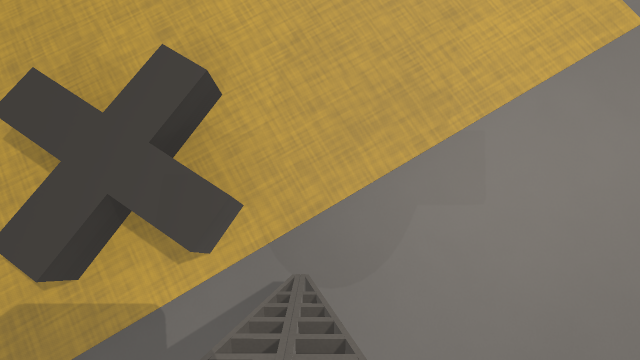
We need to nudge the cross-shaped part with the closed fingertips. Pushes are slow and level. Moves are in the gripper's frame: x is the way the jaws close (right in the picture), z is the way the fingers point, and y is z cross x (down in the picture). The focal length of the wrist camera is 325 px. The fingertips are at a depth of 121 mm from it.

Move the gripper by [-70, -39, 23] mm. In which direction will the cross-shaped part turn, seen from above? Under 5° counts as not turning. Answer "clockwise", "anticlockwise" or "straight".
straight

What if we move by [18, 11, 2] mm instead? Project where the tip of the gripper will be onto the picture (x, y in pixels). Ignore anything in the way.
[349, 305]

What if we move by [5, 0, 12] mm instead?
[316, 266]

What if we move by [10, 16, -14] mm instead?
[327, 347]

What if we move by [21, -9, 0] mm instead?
[358, 261]
